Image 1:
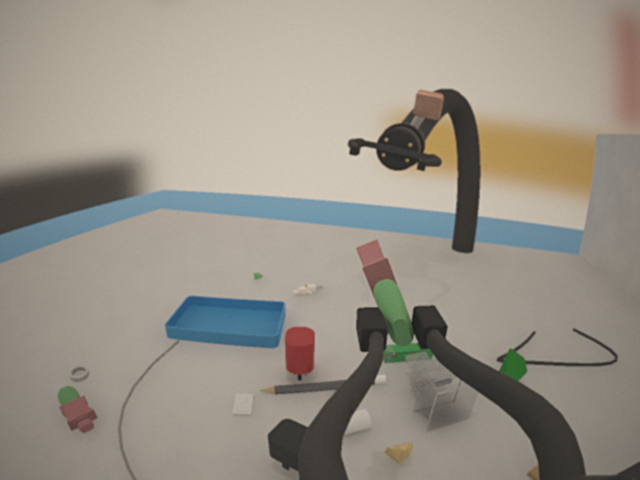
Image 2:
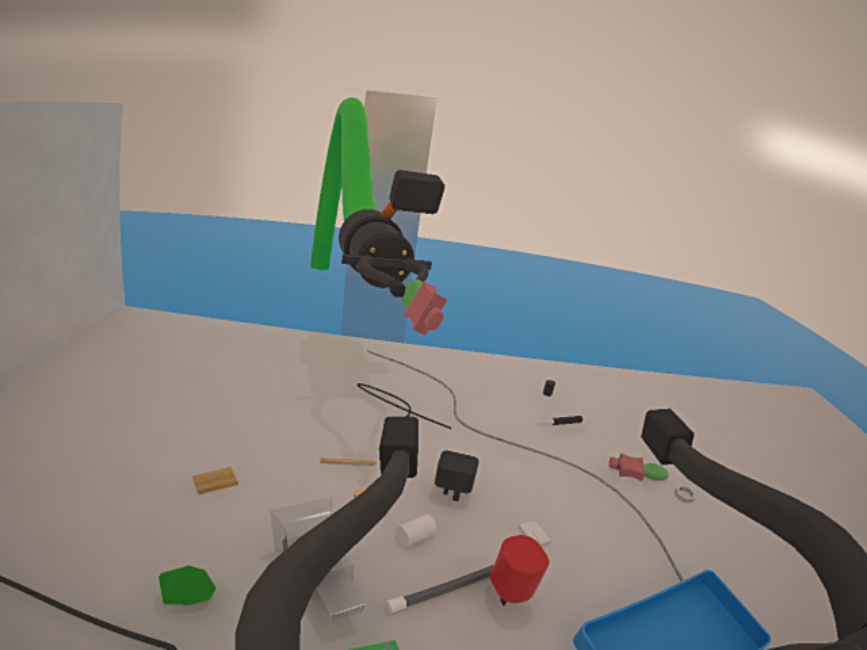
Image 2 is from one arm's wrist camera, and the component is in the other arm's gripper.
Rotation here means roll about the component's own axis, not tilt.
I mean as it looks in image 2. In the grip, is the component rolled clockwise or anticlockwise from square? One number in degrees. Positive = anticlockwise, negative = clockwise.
-23
